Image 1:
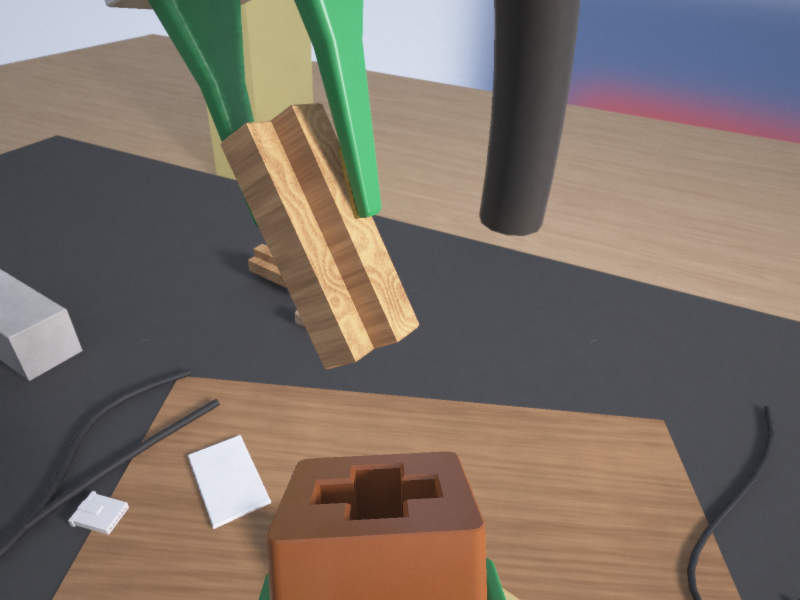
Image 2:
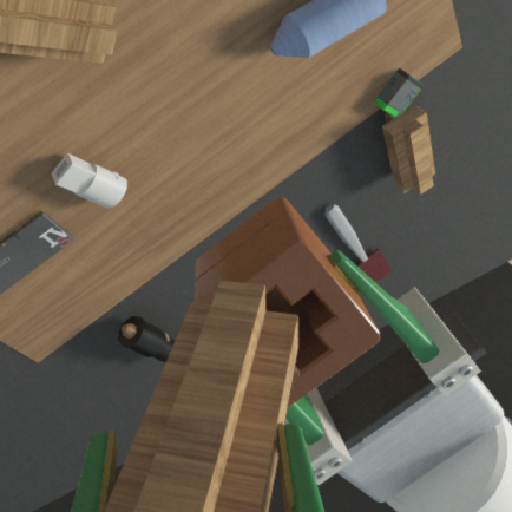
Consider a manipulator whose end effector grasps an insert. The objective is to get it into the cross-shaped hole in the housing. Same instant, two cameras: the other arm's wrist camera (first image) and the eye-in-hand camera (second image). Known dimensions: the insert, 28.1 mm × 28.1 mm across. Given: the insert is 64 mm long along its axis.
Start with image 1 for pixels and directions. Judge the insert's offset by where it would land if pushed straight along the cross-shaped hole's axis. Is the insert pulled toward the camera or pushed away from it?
pushed
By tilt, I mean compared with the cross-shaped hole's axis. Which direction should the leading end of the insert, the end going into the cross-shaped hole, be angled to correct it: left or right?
left
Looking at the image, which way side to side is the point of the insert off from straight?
Right
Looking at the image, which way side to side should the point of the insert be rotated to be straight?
Left
